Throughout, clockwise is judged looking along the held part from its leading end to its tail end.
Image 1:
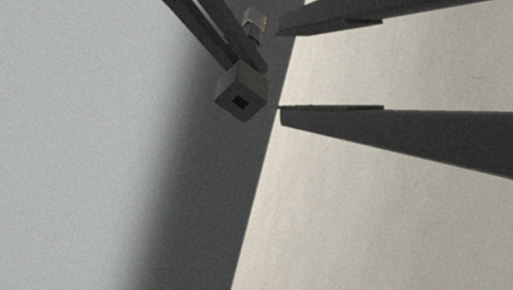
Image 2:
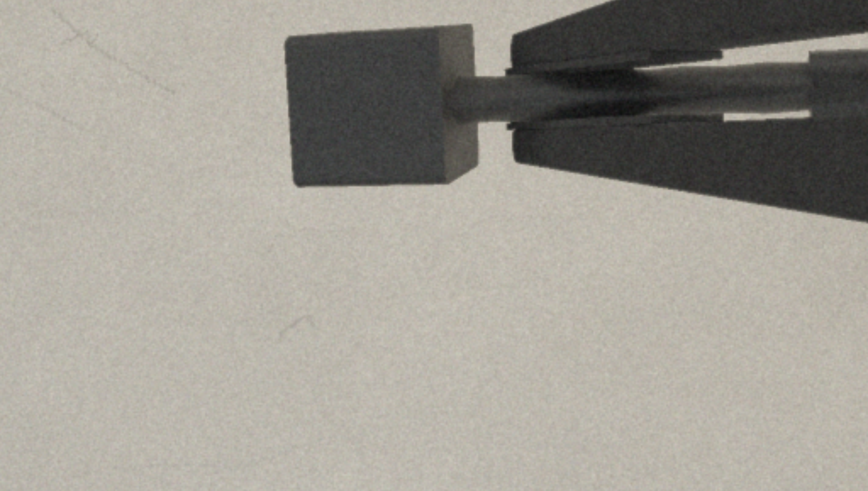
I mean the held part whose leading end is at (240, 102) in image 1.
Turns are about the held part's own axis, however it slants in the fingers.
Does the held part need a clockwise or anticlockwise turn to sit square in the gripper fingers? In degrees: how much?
anticlockwise, 6 deg
